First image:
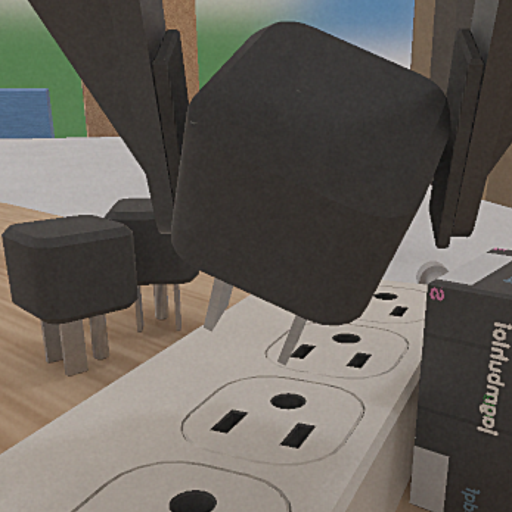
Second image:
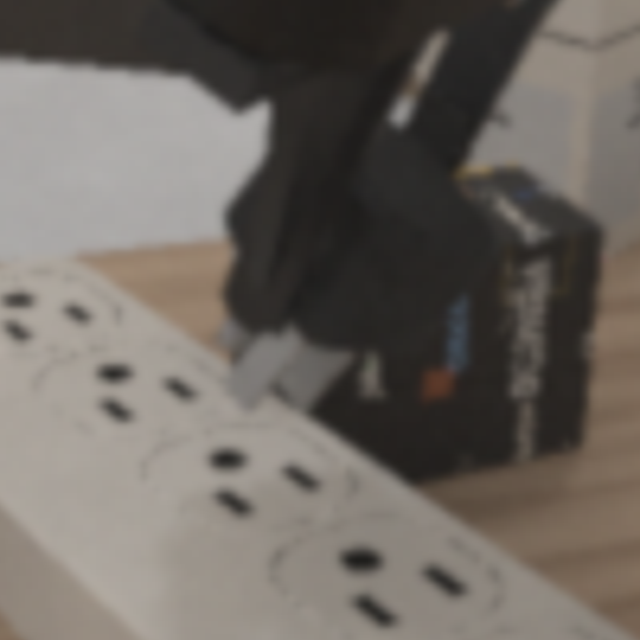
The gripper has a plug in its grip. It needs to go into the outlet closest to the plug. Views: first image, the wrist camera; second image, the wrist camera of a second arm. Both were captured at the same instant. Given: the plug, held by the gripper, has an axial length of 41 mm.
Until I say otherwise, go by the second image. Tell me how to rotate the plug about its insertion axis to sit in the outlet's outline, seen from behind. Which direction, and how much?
Clockwise, 5.3 degrees
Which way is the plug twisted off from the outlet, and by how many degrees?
Counterclockwise, 5.3°
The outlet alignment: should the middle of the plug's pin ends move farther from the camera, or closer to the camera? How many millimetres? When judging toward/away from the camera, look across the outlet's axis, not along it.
farther, 1.7 mm
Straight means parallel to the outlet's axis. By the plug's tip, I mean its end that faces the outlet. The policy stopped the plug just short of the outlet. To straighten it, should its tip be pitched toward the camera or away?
Its tip should be pitched toward the camera.
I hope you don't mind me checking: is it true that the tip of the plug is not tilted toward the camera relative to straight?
Yes
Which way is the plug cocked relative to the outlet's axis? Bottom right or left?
left
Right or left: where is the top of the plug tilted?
right
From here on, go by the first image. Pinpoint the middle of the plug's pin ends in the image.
(263, 312)
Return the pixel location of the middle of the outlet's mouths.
(275, 414)
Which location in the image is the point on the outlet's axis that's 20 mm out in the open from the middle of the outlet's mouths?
(274, 306)
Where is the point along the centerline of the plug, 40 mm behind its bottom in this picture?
(333, 103)
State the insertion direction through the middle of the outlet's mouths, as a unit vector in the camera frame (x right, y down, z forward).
[0.00, 0.93, 0.37]
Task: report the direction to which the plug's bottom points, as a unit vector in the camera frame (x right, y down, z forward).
[-0.24, 0.58, 0.78]
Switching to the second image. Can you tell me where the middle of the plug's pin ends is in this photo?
(245, 373)
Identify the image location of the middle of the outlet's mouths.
(248, 475)
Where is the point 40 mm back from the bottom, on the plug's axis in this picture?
(405, 178)
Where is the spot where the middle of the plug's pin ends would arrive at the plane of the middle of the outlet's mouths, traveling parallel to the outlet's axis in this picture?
(244, 481)
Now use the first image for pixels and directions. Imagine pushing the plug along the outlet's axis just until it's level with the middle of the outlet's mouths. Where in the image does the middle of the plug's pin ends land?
(265, 416)
